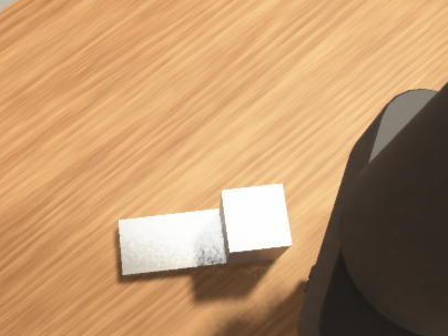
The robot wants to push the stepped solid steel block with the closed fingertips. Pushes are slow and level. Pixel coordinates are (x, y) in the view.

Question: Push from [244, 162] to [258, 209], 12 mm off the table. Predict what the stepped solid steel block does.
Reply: It slides, and turns clockwise by about 20° (seen from above).
